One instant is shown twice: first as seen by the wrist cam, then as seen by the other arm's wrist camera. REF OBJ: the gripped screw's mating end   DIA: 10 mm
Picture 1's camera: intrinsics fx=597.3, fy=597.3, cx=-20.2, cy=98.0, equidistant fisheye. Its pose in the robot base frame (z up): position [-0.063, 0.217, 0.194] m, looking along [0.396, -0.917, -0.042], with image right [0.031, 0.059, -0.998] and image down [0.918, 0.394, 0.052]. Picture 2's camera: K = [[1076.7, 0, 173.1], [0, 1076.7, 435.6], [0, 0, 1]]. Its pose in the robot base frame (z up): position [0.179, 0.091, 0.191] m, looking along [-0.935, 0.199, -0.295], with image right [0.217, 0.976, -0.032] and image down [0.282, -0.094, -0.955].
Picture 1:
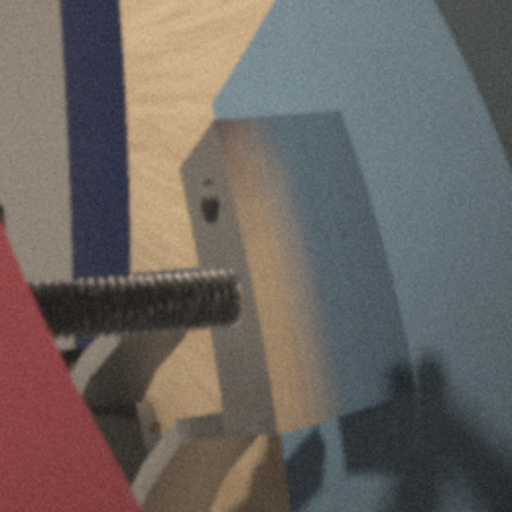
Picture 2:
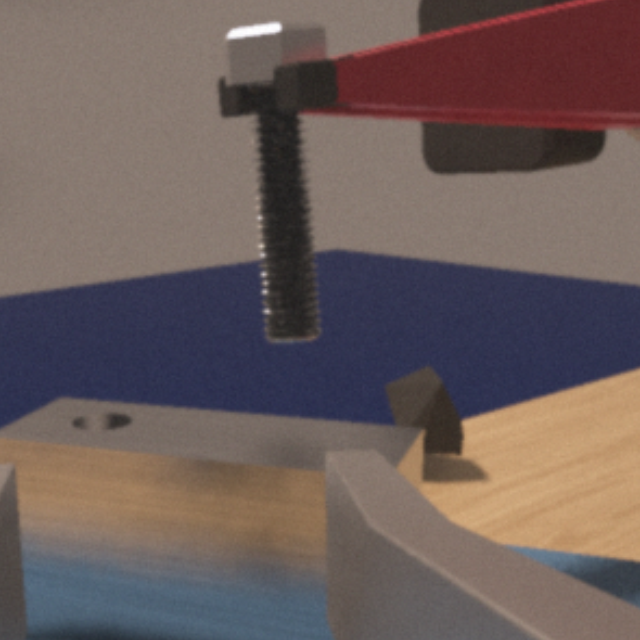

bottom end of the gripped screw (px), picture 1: (232, 298)
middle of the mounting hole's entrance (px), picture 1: (209, 202)
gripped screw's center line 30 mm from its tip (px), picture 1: (53, 309)
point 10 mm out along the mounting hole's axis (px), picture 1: (167, 206)
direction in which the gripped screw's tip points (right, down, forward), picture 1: [1.00, 0.00, 0.00]
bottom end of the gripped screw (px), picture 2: (293, 336)
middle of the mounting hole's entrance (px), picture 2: (102, 421)
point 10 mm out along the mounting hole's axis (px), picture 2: (99, 363)
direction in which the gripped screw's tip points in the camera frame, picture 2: [0.10, 0.96, 0.28]
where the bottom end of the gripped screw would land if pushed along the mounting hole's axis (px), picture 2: (293, 396)
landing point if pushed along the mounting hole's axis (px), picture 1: (287, 288)

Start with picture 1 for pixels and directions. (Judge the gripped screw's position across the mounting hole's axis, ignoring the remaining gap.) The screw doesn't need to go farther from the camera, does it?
Yes, it does.

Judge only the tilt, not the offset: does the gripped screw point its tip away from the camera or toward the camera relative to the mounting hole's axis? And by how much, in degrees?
toward, 1°

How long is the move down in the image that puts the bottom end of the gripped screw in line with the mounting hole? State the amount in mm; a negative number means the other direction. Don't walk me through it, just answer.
-18.7

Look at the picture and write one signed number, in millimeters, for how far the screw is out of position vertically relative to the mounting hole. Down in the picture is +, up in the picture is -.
+18.7 mm

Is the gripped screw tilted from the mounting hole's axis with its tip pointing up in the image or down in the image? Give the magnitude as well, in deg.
down, 4°

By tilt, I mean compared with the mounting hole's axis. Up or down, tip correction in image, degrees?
Up 4°

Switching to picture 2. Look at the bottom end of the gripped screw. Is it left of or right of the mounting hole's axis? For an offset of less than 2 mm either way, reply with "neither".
right

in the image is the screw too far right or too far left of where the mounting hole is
too far right
